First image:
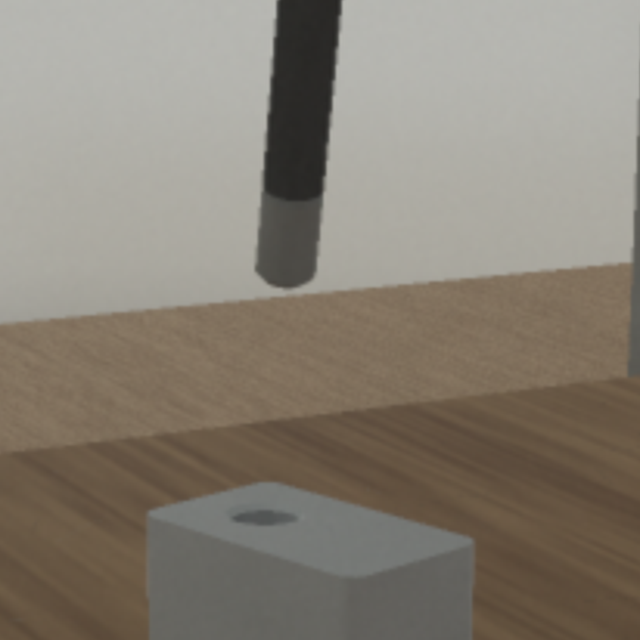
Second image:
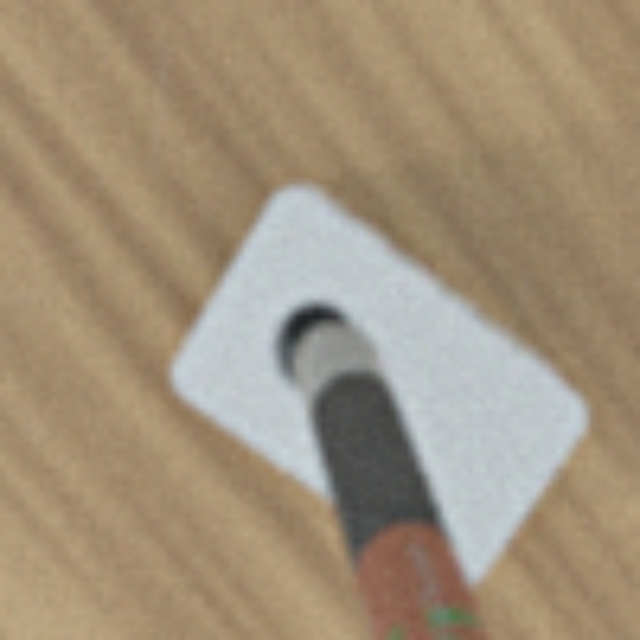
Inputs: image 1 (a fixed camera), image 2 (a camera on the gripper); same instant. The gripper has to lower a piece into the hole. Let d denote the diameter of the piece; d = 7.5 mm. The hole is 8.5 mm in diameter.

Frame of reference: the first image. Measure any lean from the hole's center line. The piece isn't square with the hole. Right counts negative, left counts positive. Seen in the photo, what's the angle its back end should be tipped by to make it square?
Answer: 4°

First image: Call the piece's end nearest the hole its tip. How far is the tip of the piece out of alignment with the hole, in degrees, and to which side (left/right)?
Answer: 4 degrees, left

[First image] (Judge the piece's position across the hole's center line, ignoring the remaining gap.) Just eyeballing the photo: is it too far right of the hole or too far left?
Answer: It's too far right.

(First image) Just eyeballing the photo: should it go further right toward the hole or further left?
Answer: It should go further left.

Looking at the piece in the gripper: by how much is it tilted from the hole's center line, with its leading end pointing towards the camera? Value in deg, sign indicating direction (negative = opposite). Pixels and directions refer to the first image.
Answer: -16

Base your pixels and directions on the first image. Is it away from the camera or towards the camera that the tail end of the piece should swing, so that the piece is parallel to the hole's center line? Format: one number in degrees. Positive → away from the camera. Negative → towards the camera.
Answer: 16
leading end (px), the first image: (284, 278)
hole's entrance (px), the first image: (265, 513)
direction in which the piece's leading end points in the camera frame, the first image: [-0.07, 0.86, 0.51]
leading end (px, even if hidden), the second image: (336, 362)
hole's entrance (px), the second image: (317, 348)
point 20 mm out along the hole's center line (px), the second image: (313, 367)
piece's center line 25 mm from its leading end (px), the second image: (376, 479)
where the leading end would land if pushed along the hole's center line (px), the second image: (339, 334)
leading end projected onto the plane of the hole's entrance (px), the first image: (283, 511)
